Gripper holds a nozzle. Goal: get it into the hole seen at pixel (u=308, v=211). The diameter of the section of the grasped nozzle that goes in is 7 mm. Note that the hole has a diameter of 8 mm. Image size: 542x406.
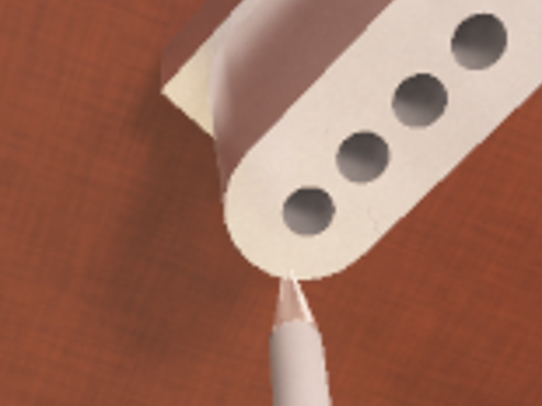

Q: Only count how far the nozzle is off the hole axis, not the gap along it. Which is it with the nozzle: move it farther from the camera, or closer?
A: Move it closer to the camera, 4.3 mm.
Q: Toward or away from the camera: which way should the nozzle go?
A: Toward the camera
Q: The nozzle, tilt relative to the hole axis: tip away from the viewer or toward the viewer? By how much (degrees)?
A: Away, 3°
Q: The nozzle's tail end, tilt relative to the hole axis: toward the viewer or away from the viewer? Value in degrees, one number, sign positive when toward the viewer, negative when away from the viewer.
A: +3
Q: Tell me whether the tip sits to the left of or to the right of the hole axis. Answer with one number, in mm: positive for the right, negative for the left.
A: -4.9
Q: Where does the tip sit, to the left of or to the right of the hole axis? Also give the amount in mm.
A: Left, 4.9 mm
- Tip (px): (288, 272)
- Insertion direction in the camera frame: [-0.04, -0.61, 0.79]
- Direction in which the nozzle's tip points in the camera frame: [0.01, -0.57, 0.82]
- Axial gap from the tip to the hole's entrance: 9.3 mm
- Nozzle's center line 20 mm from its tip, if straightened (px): (301, 339)
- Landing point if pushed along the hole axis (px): (282, 245)
